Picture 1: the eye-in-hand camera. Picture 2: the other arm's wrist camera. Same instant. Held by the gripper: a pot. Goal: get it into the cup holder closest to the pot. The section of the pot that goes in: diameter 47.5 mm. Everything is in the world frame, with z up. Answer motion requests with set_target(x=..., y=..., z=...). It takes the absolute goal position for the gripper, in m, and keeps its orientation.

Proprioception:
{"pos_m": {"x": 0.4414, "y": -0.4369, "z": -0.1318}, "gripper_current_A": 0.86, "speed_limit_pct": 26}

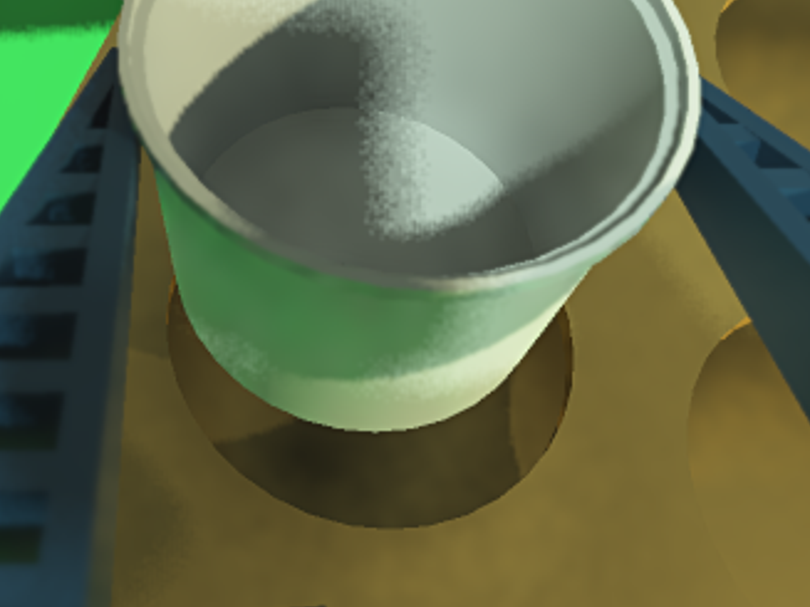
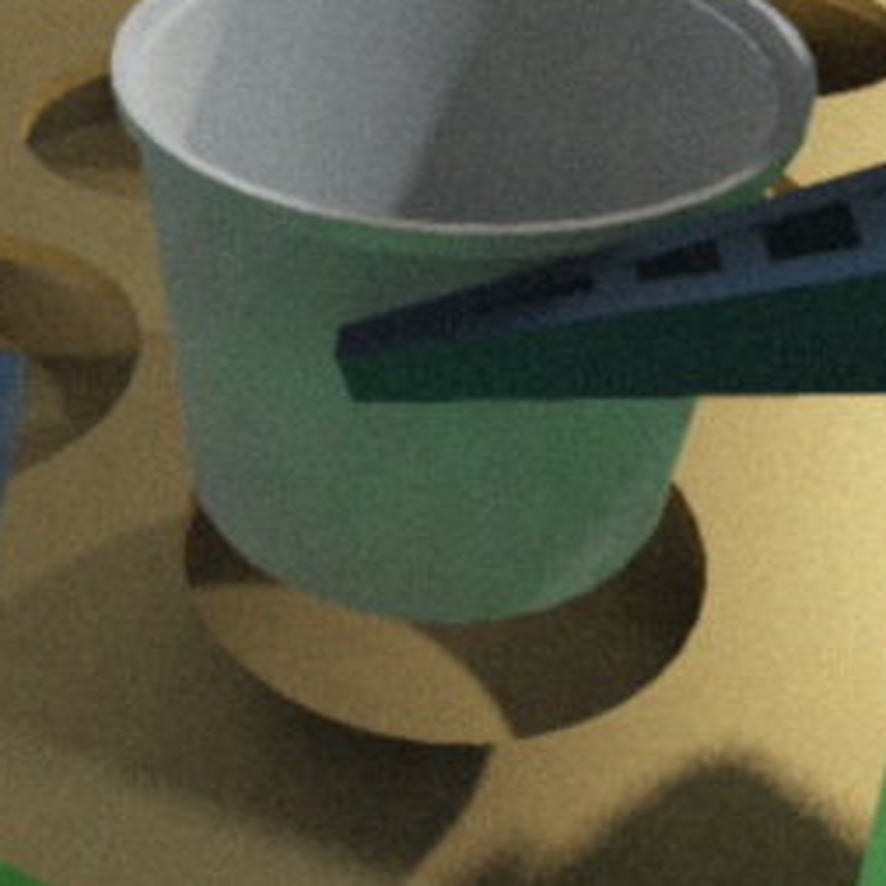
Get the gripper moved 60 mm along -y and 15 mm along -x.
set_target(x=0.4264, y=-0.4969, z=-0.1318)
